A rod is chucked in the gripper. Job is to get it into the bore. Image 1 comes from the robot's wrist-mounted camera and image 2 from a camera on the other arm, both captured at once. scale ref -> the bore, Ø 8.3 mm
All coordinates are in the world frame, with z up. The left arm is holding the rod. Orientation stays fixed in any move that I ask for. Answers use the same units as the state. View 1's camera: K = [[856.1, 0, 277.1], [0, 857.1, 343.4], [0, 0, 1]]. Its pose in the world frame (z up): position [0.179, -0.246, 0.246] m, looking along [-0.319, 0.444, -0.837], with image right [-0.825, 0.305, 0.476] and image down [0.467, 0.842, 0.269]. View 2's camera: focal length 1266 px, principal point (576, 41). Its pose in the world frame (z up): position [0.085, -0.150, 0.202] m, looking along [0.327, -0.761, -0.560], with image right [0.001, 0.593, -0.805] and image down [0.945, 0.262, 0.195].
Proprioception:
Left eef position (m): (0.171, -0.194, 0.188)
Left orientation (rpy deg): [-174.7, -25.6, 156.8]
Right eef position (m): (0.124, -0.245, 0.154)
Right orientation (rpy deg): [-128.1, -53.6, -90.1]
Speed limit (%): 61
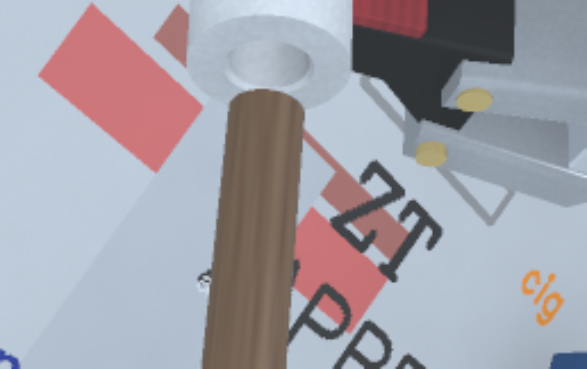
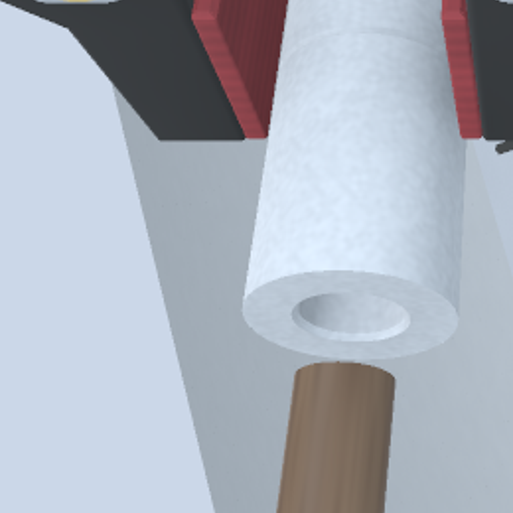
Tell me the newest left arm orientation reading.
[-174.7, -25.6, 156.8]
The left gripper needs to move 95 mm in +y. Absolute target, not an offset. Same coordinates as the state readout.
(0.171, -0.099, 0.188)
